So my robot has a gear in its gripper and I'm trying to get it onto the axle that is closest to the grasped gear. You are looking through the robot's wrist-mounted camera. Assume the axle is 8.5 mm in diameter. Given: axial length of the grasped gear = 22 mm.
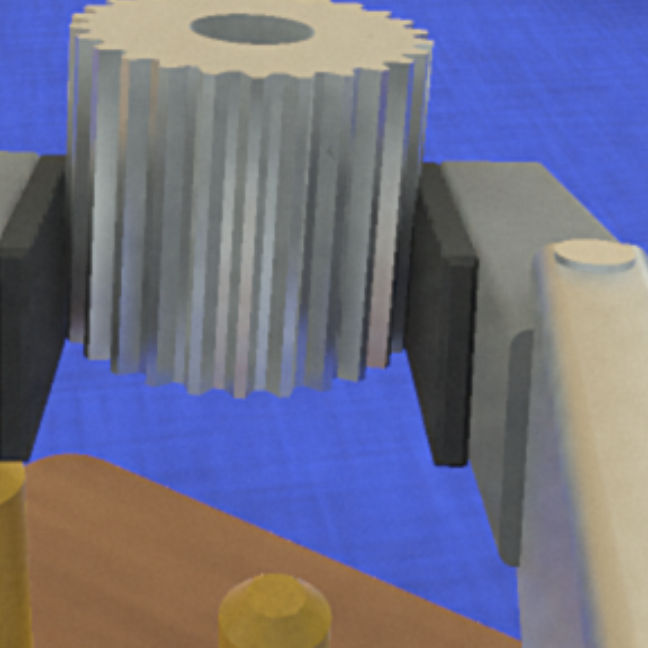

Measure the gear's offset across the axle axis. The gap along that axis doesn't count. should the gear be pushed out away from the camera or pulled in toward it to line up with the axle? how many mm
pulled in toward the camera, 8 mm

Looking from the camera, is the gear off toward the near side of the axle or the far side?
Far side

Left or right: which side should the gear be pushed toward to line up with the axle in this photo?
right

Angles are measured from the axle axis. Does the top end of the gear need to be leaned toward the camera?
Yes

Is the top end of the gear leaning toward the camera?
No

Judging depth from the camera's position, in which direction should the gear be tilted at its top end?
Toward the camera's position
